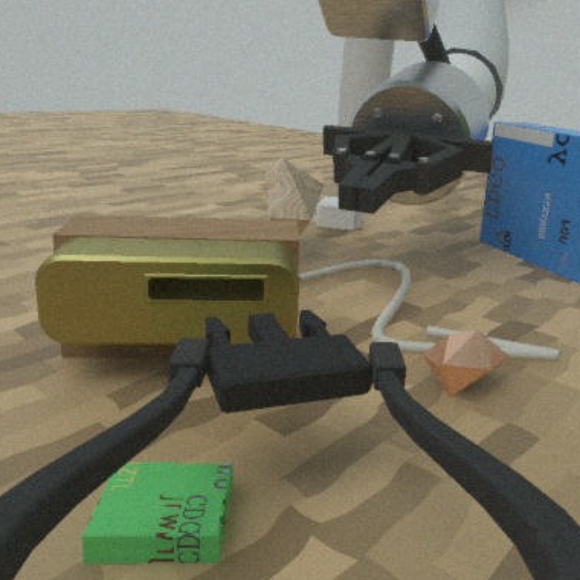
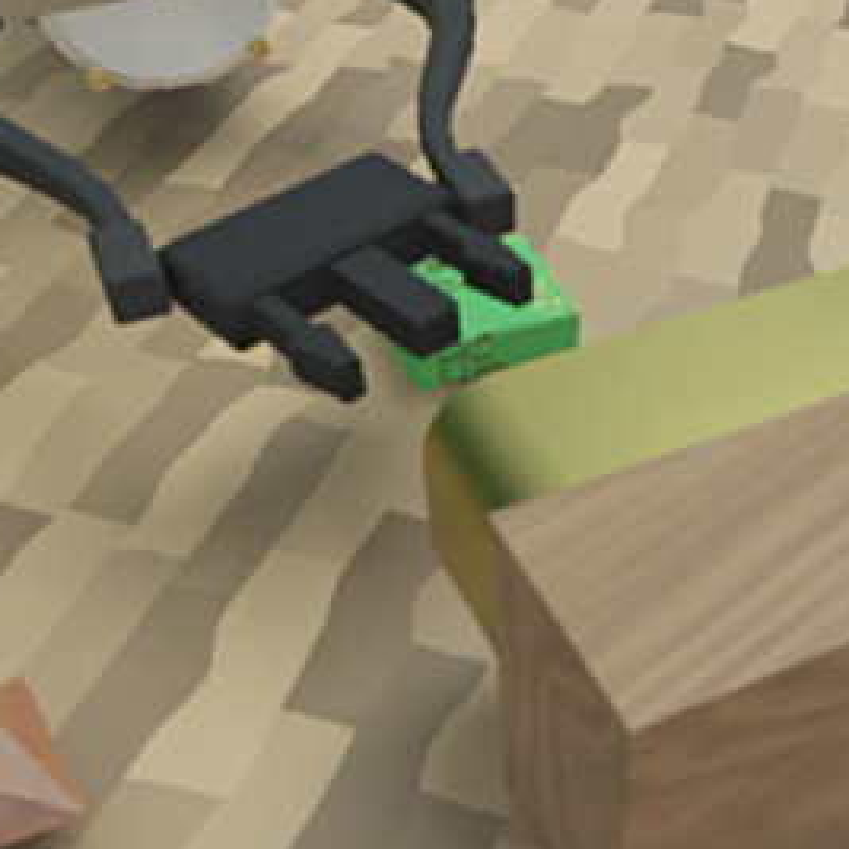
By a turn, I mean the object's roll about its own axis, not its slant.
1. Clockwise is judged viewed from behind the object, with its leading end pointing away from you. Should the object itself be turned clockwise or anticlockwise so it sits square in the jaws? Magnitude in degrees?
anticlockwise, 2°
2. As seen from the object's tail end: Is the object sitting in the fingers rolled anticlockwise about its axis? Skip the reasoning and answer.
no
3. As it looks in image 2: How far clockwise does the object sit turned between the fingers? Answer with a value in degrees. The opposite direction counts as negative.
-2
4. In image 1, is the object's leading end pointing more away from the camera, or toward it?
away
